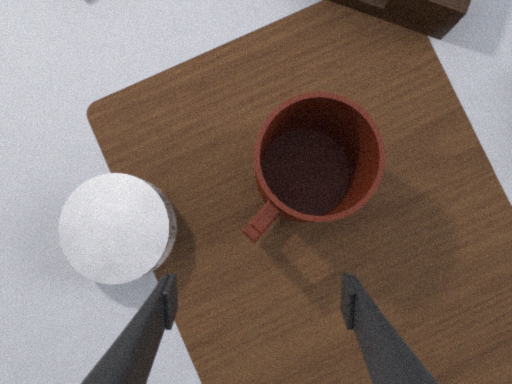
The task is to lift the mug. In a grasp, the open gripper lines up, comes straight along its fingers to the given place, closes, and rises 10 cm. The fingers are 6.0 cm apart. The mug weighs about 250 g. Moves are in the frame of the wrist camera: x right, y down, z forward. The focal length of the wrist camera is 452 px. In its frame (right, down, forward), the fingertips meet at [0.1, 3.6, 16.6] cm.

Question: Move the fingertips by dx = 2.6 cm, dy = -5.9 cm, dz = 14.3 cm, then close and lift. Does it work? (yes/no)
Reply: yes
